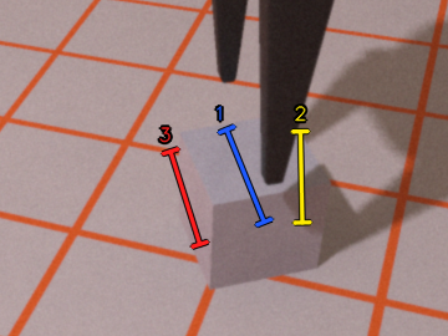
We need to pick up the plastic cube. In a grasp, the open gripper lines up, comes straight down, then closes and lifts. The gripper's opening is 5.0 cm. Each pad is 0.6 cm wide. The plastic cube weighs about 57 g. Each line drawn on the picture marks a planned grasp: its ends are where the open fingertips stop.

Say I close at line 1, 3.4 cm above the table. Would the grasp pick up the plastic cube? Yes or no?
Yes
